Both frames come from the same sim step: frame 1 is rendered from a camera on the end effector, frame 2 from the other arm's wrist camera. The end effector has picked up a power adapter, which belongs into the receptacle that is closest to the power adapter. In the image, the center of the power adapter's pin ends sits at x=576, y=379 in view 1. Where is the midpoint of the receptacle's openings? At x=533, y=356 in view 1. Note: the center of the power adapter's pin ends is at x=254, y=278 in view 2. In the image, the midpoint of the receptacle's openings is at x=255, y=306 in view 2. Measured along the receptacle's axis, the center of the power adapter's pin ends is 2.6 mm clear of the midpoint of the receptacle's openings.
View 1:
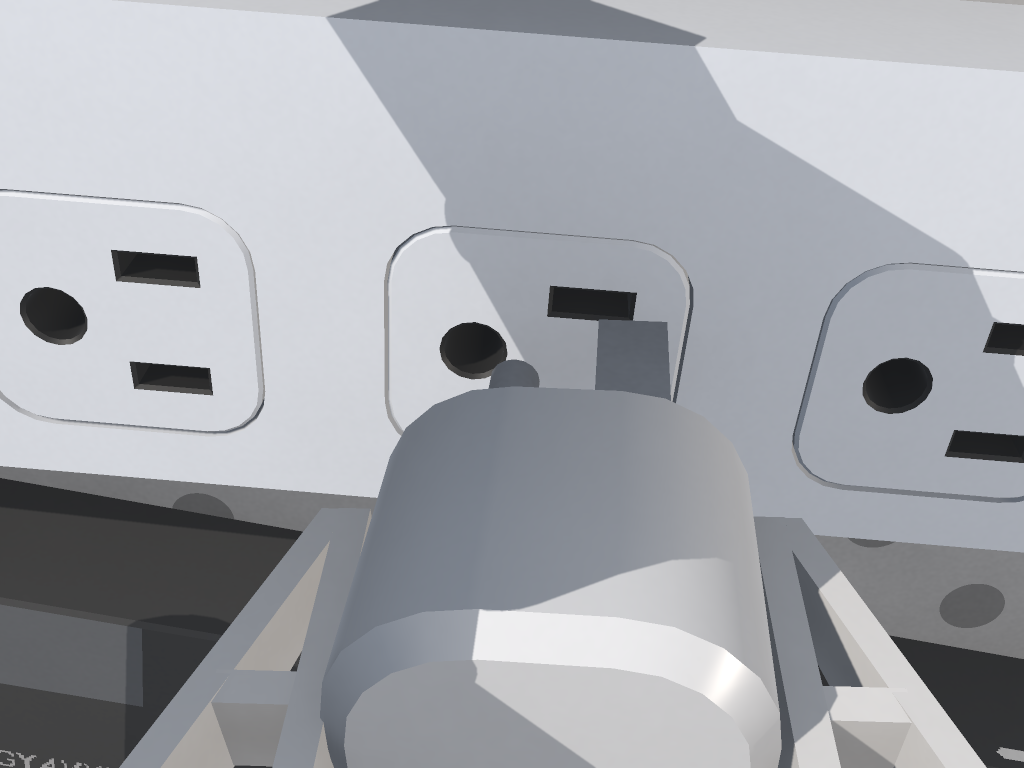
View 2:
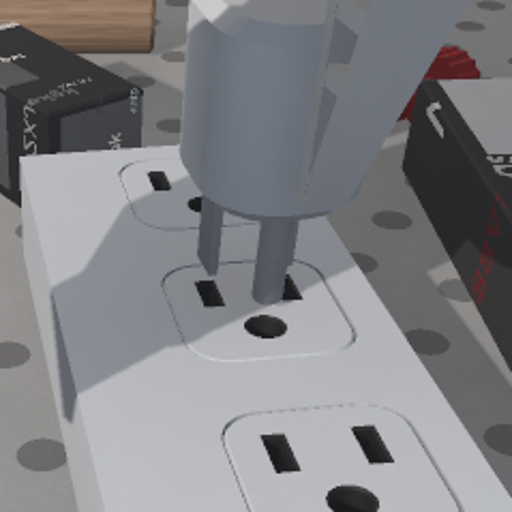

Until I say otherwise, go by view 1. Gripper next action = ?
Swing the power adapter's tail end 2° right, pivoting on its tip. Roll it 4° clockwise, as seen from its tail end. Shift the power adapter 4.3 mm left and 0.8 mm to the near side. Then push it straight in.

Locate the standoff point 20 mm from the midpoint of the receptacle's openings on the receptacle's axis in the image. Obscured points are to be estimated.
x=522, y=487

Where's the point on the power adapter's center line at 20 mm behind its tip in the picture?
x=565, y=516

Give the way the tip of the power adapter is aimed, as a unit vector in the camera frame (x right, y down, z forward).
[0.09, -0.56, 0.82]

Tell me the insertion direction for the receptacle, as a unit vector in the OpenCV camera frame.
[0.06, -0.57, 0.82]

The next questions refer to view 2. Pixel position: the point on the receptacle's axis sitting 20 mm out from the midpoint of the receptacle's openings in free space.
x=270, y=188

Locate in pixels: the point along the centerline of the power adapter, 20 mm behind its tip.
x=269, y=161

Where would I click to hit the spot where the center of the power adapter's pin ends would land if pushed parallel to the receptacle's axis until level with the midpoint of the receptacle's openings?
x=252, y=292

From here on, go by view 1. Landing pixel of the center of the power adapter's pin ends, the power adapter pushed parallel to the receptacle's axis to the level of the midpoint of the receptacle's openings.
x=576, y=365
